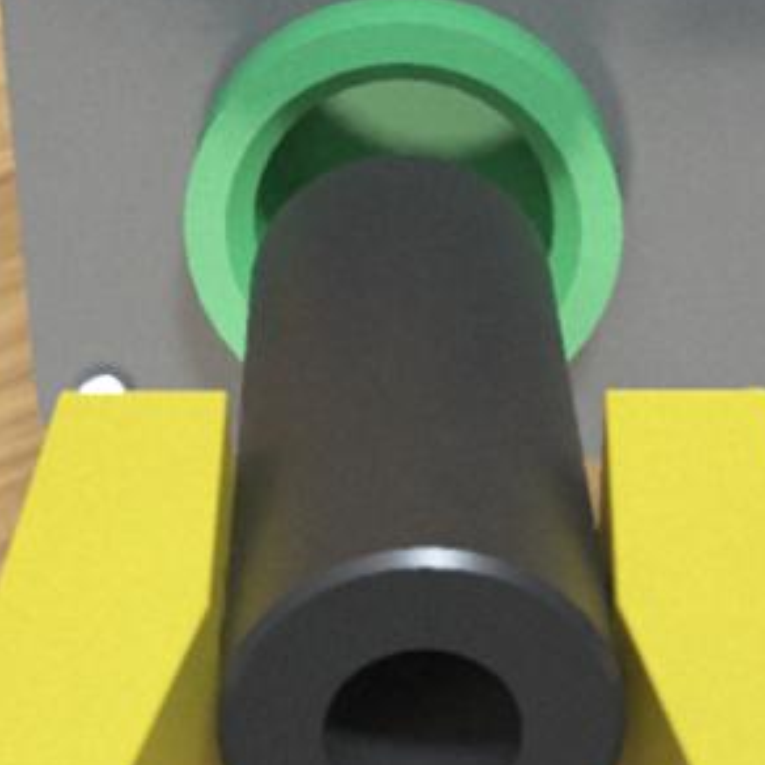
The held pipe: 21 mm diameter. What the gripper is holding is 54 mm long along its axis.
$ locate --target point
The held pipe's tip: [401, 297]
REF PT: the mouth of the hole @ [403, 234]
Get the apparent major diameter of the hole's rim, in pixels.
304 px
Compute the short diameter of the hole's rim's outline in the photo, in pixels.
280 px
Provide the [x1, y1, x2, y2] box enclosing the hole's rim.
[252, 90, 554, 369]
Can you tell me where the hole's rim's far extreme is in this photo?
[397, 370]
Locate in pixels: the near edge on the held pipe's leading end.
[408, 154]
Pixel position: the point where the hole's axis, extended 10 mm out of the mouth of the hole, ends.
[401, 289]
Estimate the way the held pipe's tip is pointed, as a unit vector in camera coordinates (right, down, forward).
[-0.06, -0.50, 0.86]
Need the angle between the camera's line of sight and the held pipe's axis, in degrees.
24 degrees
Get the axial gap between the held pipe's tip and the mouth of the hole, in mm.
14 mm
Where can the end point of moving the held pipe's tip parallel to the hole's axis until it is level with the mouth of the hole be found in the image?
[405, 221]
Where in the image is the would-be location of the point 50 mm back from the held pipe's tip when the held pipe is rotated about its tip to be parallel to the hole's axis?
[381, 694]
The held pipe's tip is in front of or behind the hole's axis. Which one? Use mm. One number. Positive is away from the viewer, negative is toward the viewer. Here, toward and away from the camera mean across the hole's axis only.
-1
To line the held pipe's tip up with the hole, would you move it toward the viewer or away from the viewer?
Away
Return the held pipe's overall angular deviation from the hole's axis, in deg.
2 degrees
